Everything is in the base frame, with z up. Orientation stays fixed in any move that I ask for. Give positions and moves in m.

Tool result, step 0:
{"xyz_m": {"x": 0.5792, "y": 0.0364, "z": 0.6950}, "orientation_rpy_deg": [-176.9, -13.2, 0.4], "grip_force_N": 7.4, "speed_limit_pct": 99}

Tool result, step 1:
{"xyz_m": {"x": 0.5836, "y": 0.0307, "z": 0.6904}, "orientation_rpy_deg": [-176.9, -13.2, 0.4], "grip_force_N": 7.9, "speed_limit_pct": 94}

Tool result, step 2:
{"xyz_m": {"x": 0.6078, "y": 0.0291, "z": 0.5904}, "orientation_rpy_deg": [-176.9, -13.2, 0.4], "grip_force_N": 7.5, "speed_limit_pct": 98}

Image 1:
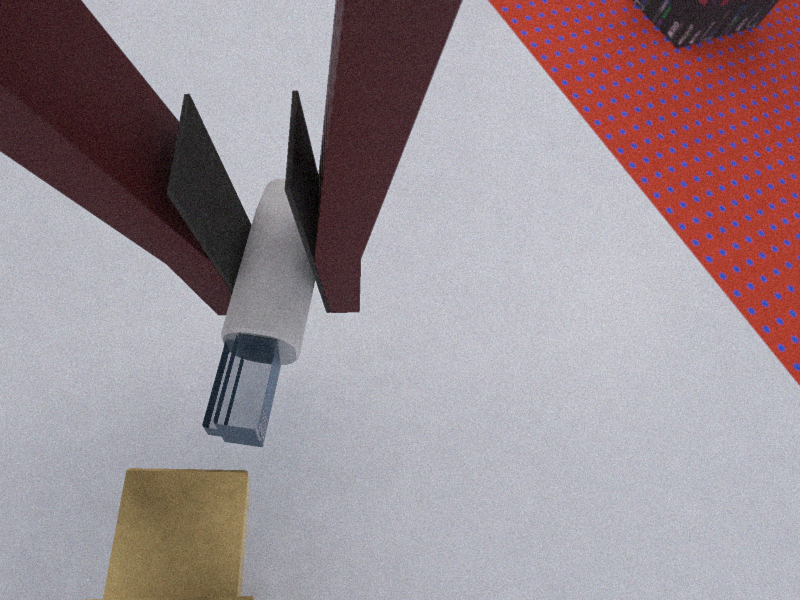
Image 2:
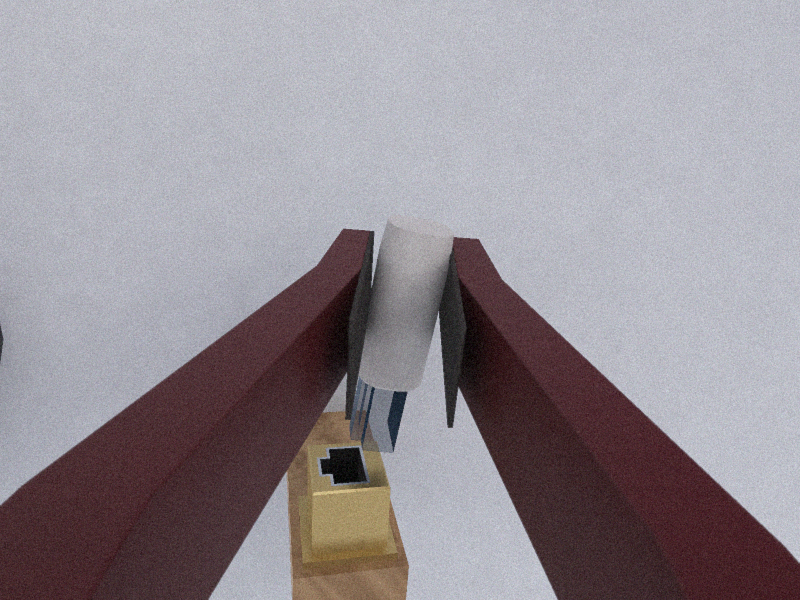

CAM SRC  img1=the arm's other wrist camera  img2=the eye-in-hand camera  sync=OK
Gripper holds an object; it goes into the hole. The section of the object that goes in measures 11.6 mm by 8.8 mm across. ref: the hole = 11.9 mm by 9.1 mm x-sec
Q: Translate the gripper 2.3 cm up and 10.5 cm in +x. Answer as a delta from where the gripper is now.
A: {"x": 0.1050, "y": 0.0000, "z": 0.0230}
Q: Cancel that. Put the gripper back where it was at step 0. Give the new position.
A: {"x": 0.5792, "y": 0.0364, "z": 0.6950}
